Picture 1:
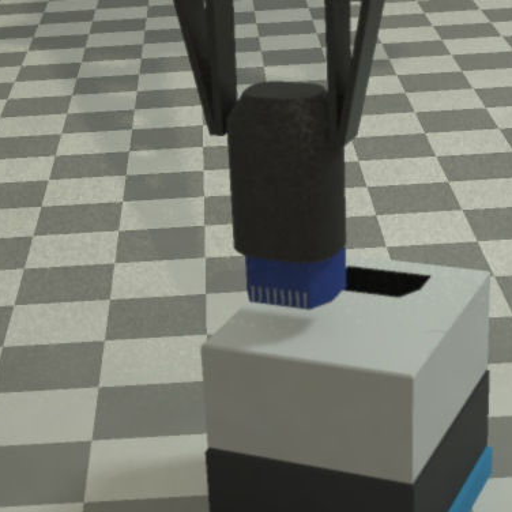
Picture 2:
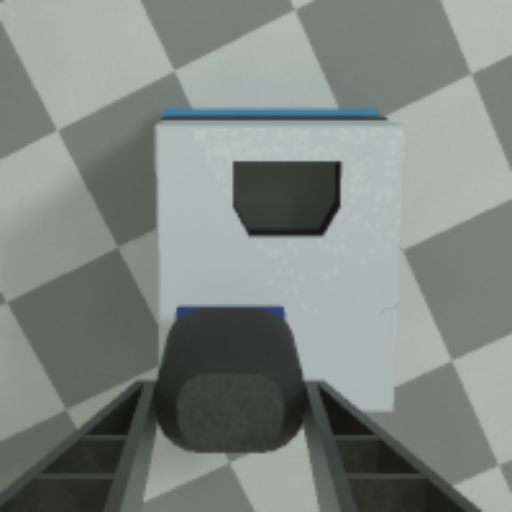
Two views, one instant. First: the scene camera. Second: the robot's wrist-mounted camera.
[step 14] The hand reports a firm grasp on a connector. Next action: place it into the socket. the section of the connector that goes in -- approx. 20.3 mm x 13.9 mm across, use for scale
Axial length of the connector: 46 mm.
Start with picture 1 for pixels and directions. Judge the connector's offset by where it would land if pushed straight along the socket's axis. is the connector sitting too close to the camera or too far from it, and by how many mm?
too close to the camera, 20.7 mm

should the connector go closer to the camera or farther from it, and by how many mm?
farther from the camera, 20.7 mm

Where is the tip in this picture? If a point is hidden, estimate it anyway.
[291, 294]

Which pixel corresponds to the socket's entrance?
[379, 282]

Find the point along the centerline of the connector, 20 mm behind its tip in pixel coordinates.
[288, 207]

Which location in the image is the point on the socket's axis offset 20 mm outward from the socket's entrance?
[378, 200]

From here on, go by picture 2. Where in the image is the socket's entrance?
[286, 199]

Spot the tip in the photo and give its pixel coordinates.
[230, 339]

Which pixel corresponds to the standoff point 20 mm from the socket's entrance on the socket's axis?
[292, 212]

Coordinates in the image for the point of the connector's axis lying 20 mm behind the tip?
[230, 367]

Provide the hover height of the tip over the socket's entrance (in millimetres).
6.6 mm

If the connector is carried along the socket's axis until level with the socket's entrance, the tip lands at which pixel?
[230, 332]

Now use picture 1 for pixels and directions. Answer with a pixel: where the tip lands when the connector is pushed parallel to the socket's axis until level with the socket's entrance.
[292, 321]

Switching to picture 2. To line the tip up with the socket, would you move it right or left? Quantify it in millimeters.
right, 11.0 mm
